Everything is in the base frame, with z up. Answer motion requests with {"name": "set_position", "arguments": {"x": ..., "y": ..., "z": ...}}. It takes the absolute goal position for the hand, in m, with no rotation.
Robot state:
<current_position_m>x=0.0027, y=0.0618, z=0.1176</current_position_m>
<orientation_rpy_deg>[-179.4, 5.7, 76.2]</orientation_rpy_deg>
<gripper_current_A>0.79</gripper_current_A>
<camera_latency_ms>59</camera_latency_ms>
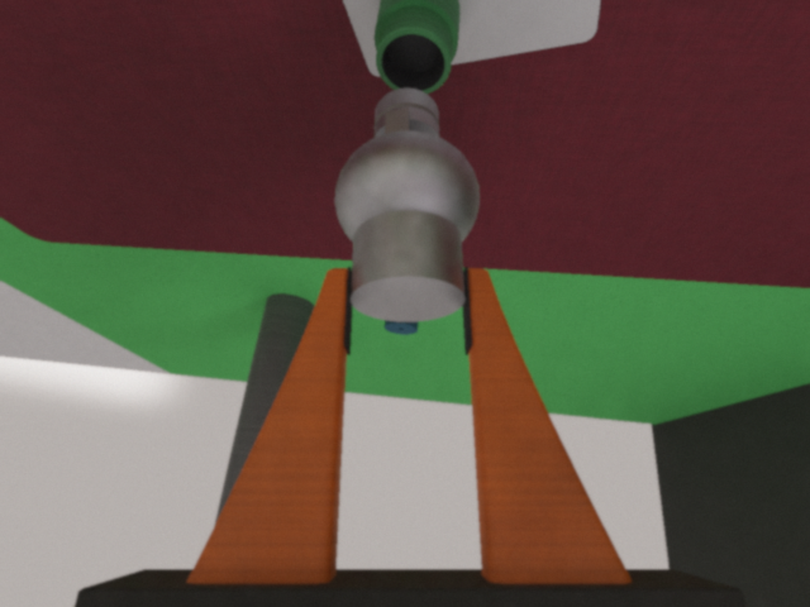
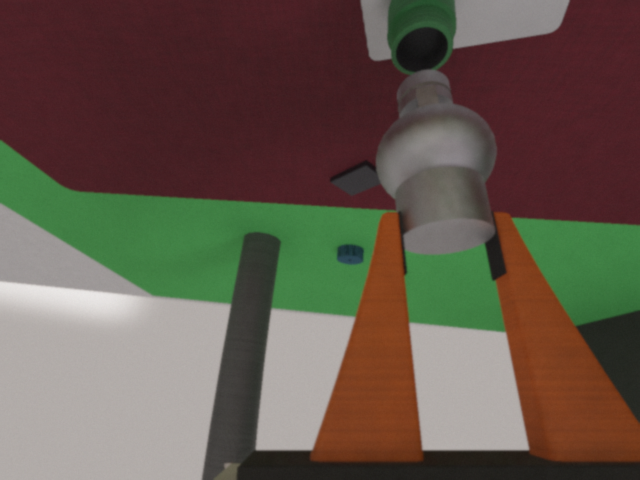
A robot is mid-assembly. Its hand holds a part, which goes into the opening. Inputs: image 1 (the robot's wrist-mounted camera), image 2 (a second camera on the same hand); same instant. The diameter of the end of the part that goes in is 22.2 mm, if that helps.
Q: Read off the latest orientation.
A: [-179.4, 5.7, 76.2]
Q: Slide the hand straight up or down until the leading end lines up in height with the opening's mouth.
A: {"name": "set_position", "arguments": {"x": 0.0027, "y": 0.0618, "z": 0.0932}}
